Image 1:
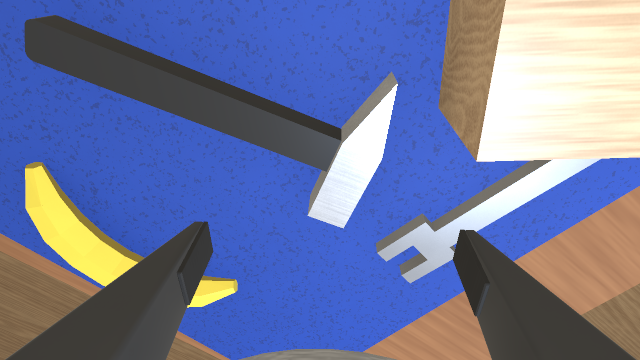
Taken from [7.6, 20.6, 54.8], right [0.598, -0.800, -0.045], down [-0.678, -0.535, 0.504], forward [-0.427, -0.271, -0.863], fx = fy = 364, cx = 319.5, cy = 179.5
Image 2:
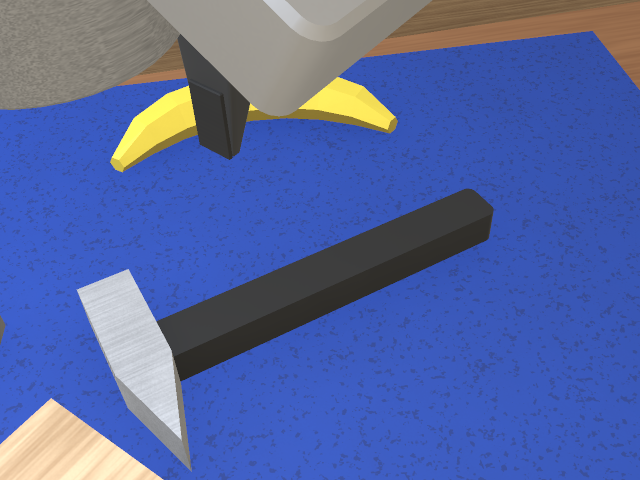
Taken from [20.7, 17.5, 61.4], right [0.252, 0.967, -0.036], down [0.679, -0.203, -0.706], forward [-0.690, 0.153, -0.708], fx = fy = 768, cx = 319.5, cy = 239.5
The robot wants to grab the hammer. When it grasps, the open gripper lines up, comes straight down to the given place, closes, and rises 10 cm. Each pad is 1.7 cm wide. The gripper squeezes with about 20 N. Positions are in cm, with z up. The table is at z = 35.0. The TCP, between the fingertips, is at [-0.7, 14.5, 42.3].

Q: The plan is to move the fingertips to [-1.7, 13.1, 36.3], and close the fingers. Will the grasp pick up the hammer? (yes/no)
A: yes

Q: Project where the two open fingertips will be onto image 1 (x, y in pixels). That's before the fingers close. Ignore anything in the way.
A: [253, 194] and [431, 199]

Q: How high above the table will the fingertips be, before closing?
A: 1.3 cm

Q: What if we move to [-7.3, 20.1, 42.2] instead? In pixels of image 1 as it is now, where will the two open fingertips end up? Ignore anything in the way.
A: [44, 261] and [266, 269]

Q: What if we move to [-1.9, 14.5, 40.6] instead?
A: [209, 229] and [426, 236]

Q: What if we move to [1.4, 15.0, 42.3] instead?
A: [222, 199] and [485, 207]

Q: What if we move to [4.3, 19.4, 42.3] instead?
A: [153, 77] and [466, 82]

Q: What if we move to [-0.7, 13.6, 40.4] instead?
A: [238, 220] and [457, 227]

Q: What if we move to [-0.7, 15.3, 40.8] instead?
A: [205, 207] and [434, 214]

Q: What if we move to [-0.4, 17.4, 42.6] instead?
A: [150, 202] and [412, 209]

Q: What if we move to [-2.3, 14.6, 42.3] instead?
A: [193, 256] and [427, 264]
